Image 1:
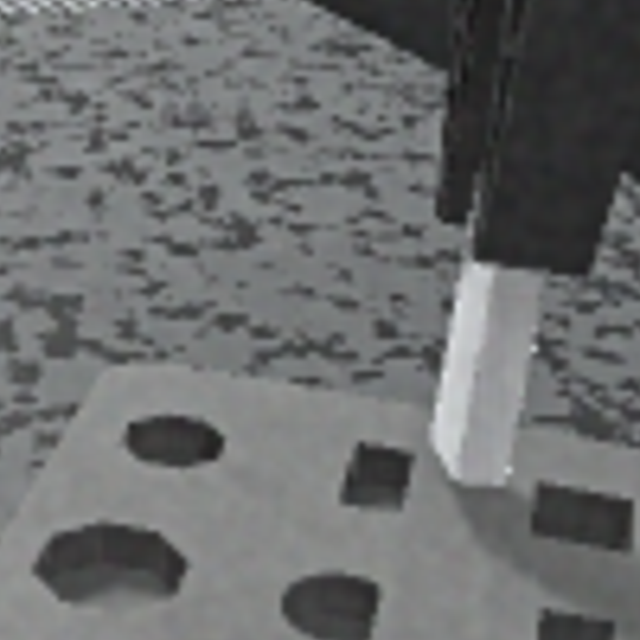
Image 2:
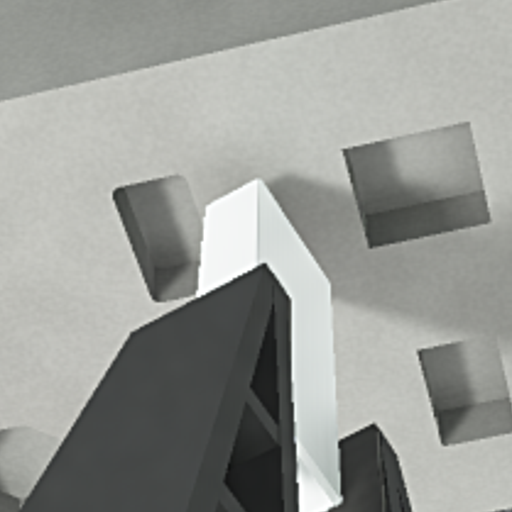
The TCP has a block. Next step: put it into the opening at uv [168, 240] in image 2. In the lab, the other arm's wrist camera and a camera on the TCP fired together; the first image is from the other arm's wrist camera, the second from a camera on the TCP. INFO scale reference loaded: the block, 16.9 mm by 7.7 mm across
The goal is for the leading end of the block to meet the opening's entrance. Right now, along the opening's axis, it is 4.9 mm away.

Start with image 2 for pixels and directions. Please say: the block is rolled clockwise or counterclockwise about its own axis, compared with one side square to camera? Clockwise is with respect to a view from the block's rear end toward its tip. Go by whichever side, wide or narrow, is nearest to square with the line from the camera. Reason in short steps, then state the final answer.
Across its tip, its midline runs from (245, 256) to (292, 231)
Square to the camera, that would run from (241, 243) to (296, 244)
So it's rolled about 32° counterclockwise
=> Counterclockwise
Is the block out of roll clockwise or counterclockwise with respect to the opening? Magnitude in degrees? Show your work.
Across its tip, its midline runs from (245, 256) to (292, 231)
Matched to the opening, that would run from (242, 250) to (295, 238)
So it's rolled about 17° counterclockwise
=> Counterclockwise, 17°
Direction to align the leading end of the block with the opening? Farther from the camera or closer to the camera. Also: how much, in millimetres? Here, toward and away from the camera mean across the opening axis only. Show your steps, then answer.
Image 2: tip at (268, 244), opening at (168, 240)
Image 1: tip at (465, 465), opening at (377, 476)
Let g be the gap along the axis, d the offset away from image 2's camera, and s the offset to the right in image 2
s ≈ 12.2 mm
In image 2 it looks -0.1 mm out along the axis: 0.6 g + 0.8 d - 0.04 s = -0.1
In image 1 it looks 3.7 mm out along the axis: 0.86 g - 0.49 d - 0.17 s = 3.7
Solving: g = 4.9 mm, d = -3.2 mm
=> Farther, 3.2 mm
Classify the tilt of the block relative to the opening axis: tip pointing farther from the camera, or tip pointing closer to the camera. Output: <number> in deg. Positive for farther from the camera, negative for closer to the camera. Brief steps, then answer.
If it were straight, the block would be seen about 37° from end-on
It's seen about 27° from end-on
Its rear end leans 37 - 27 = 10° closer to the camera, so its tip points farther from the camera
=> 10
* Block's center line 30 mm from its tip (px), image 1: (503, 271)
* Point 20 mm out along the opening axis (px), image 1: (395, 359)
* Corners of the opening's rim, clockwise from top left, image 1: (355, 441), (415, 452), (400, 515), (337, 503)
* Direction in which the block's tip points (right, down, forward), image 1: [-0.12, 0.85, 0.51]
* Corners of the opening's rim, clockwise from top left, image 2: (109, 189), (184, 172), (224, 289), (153, 304)
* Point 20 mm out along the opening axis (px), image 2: (163, 345)
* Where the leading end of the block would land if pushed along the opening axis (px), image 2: (268, 220)
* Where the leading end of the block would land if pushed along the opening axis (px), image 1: (460, 493)
